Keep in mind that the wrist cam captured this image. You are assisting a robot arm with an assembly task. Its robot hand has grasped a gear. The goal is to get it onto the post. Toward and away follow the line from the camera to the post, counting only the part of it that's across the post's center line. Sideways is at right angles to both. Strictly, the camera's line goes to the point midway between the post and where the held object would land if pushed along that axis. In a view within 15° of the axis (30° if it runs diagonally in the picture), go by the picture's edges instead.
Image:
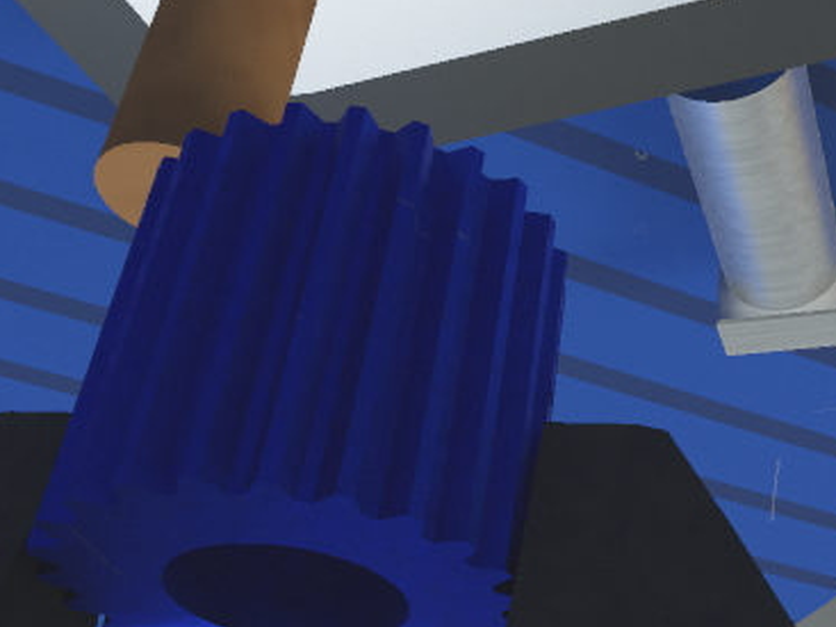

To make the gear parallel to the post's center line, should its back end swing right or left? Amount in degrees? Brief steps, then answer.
Leading end at (364, 252)
20 mm back along its center line: (299, 543)
If it were straight, that would be at (298, 544)
The difference has a component of 1.3 px right
At about 19.51 px/mm, that's 1.3 / 19.51 = 0.1 mm
Its back end leans asin(0.1 / 20) = 0° that way
So: 0 deg

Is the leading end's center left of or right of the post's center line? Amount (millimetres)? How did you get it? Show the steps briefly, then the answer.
Leading end at (364, 252), post at (175, 196)
Gap along the axis ≈ 8.2 mm
Pushed straight on, it lands at (387, 154)
Its miss has a component of 191.8 px right
Scale that way ≈ 16.09 px/mm
Offset = 191.8 / 16.09 = 11.9 mm
So: Right, 11.9 mm

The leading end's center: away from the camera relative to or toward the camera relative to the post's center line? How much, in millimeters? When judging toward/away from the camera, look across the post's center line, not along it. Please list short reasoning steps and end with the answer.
Leading end at (364, 252), post at (175, 196)
Gap along the axis ≈ 8.2 mm
Pushed straight on, it lands at (387, 154)
Its miss has a component of 103.3 px toward the camera
Scale that way ≈ 9.57 px/mm
Offset = 103.3 / 9.57 = 10.8 mm
So: Toward, 10.8 mm

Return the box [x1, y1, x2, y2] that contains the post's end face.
[93, 142, 254, 245]

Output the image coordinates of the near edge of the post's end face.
(184, 148)

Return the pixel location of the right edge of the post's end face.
(253, 219)

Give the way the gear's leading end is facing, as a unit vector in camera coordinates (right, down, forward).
[0.02, -0.84, 0.54]
